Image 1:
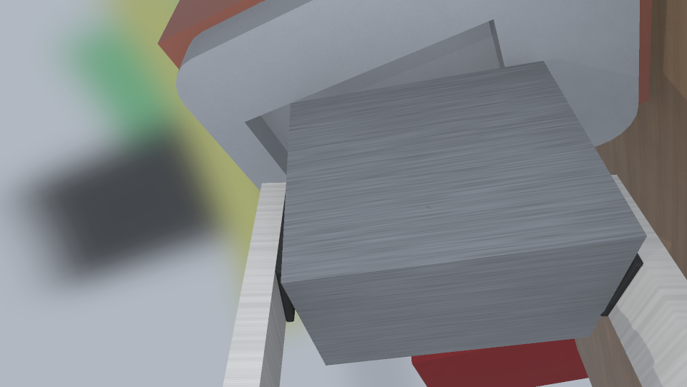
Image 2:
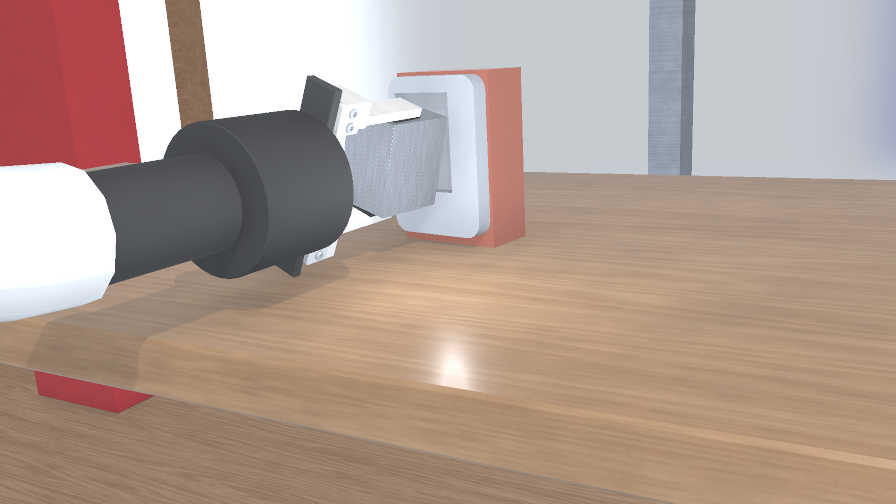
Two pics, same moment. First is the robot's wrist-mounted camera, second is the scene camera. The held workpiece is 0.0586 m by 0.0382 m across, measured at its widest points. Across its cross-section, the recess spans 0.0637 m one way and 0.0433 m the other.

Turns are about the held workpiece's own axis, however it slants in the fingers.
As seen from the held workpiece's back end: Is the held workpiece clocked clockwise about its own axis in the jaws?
No
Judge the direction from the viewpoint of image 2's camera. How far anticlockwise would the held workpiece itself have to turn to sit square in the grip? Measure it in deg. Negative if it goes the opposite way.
-8
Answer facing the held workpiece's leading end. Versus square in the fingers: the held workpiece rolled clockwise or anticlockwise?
Clockwise
